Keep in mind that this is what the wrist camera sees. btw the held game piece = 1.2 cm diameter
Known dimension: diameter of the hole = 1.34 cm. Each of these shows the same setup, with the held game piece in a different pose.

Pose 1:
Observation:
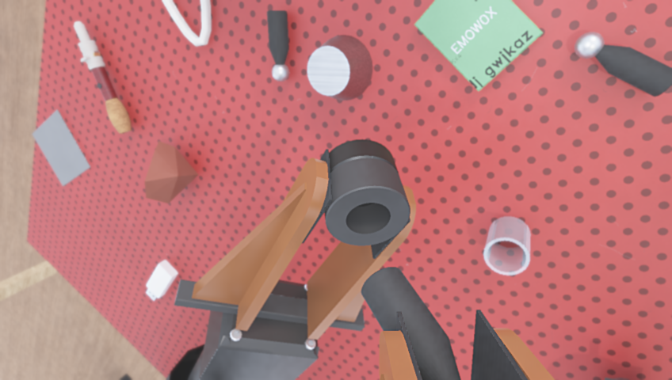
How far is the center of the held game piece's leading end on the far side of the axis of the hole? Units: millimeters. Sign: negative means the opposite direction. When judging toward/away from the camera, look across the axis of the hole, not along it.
1.9
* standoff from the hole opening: 20.6 mm

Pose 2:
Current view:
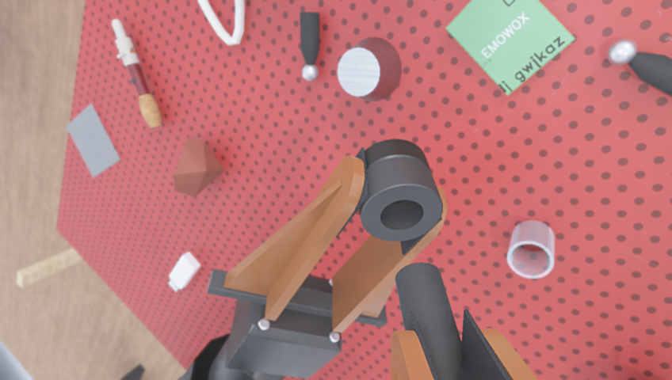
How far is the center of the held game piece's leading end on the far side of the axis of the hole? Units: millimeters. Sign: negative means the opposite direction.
-0.5
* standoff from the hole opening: 22.4 mm

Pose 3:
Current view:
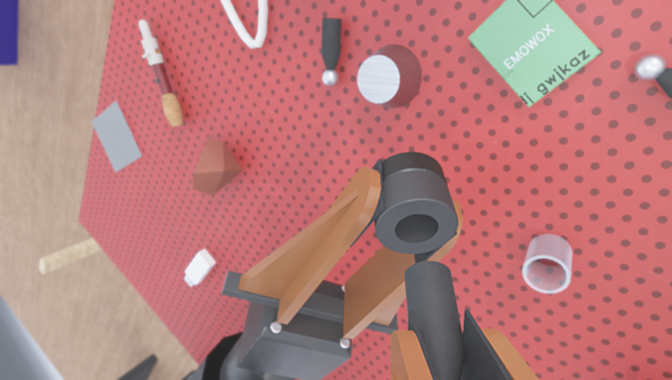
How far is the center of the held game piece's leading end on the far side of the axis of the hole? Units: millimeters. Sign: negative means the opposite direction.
-5.1
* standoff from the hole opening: 19.9 mm

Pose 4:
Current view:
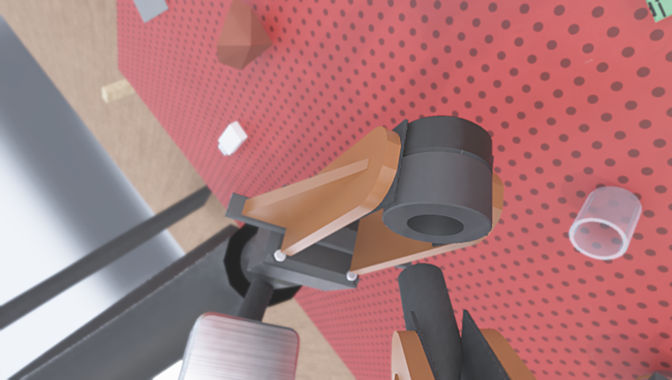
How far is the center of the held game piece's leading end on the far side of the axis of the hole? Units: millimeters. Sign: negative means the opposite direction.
14.6
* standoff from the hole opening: 8.8 mm

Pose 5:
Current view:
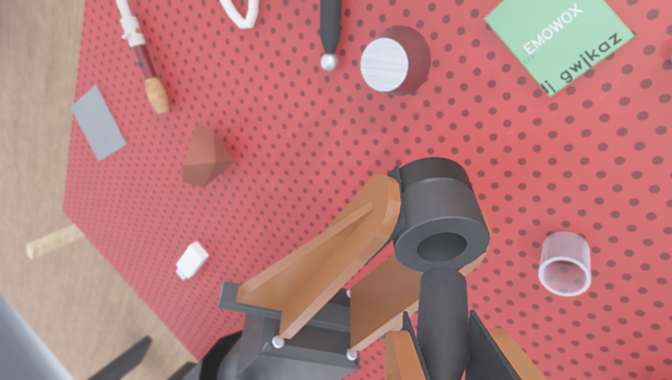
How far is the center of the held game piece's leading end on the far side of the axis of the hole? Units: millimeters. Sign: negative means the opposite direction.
5.0
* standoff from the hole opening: 7.2 mm

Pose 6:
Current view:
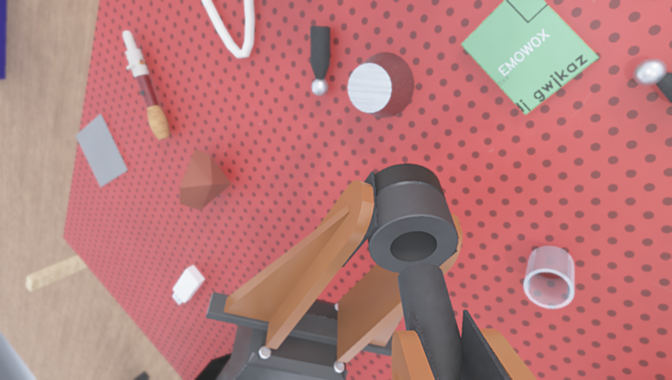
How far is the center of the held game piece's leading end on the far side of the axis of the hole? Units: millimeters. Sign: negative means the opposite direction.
0.0
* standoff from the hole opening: 10.1 mm

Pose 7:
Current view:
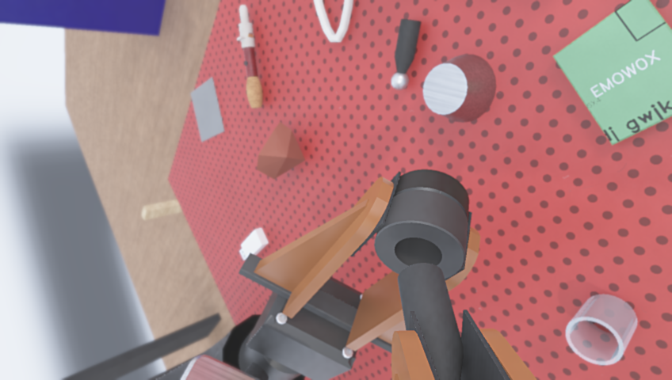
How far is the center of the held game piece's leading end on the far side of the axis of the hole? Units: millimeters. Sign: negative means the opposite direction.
-1.1
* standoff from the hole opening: 8.2 mm

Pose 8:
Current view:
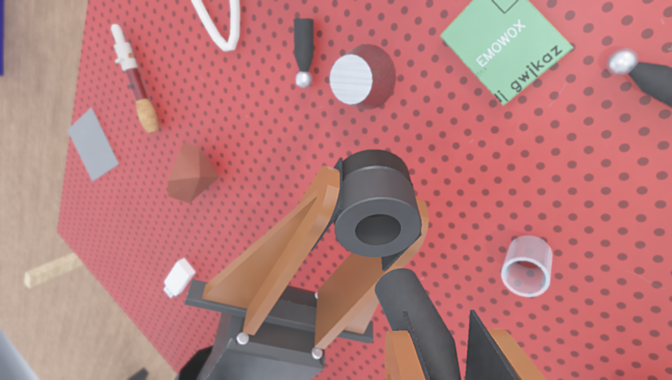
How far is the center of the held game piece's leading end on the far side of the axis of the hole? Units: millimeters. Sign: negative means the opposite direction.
4.4
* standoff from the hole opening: 15.7 mm
